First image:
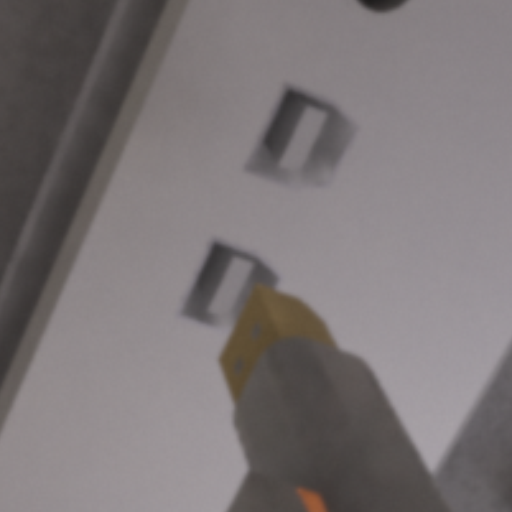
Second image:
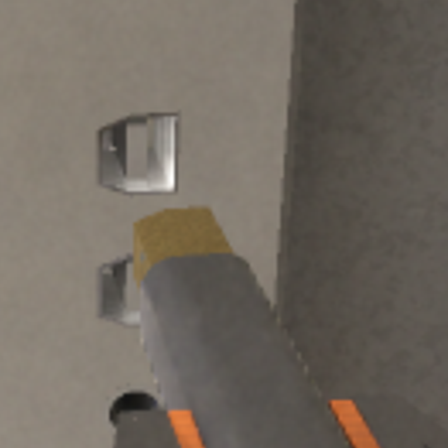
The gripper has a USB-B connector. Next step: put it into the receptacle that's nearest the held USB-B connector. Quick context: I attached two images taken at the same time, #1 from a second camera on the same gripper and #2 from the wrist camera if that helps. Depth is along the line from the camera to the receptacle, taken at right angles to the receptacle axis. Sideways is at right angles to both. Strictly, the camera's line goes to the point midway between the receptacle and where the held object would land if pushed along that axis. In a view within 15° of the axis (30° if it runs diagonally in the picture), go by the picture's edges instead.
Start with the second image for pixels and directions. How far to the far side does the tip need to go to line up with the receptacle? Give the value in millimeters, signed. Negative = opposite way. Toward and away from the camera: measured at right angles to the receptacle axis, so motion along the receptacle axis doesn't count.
-3
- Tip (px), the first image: (273, 333)
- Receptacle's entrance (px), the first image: (231, 290)
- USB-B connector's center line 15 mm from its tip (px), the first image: (309, 414)
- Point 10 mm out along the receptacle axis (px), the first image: (249, 333)
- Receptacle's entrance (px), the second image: (138, 155)
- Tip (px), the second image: (169, 245)
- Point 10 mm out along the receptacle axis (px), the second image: (155, 192)
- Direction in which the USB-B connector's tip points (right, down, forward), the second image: [-0.04, -0.44, 0.90]
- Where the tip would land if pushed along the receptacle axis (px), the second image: (141, 180)
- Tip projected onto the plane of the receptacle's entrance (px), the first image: (241, 263)
